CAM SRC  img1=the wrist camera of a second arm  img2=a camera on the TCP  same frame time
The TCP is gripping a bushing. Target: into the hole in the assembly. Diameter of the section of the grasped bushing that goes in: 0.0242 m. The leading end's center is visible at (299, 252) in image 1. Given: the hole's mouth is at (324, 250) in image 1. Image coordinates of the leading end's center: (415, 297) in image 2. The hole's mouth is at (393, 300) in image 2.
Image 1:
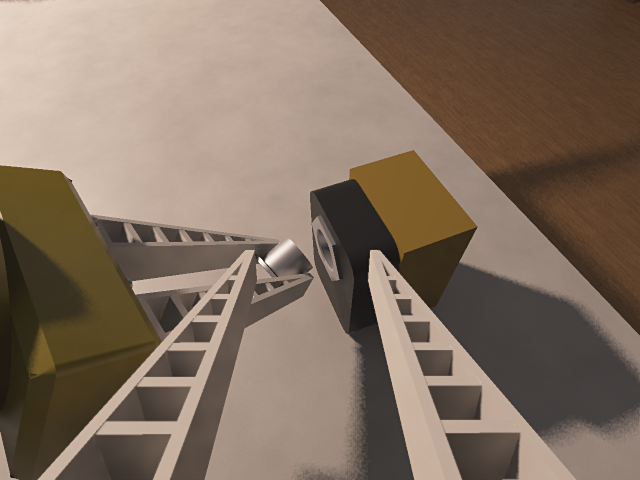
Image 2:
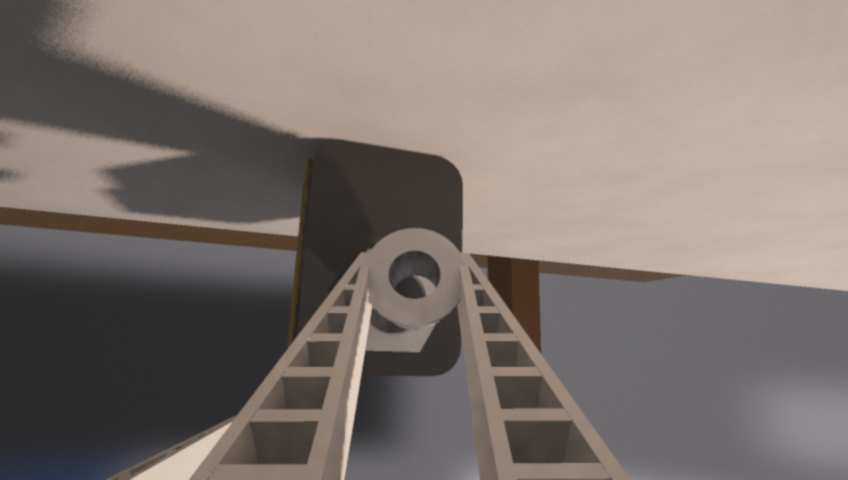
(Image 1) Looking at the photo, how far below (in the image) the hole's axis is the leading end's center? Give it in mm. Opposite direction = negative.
-3
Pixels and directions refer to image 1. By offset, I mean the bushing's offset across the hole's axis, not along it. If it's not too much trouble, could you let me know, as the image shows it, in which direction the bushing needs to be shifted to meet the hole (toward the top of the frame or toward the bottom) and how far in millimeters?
Toward the bottom of the frame, 3 mm
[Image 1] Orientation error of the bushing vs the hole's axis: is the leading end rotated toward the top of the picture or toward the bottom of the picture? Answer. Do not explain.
Up
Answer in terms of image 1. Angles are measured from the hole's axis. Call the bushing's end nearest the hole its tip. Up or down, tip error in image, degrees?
Up 22°
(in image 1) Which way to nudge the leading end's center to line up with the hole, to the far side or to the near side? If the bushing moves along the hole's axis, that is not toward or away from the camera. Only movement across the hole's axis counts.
Near side
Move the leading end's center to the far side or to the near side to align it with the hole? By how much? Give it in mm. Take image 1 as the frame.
2 mm to the near side
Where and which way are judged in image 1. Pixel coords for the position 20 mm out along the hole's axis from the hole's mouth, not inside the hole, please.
(293, 260)
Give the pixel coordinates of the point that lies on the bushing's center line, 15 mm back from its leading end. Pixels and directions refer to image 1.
(280, 269)
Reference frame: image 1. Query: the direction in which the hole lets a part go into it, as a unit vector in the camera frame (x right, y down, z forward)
[0.93, -0.31, 0.20]
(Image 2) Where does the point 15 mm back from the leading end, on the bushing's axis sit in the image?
(414, 281)
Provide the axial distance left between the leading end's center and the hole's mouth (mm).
15
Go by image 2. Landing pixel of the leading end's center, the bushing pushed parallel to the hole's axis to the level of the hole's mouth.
(403, 300)
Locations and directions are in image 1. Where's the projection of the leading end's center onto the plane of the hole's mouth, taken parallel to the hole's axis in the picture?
(322, 245)
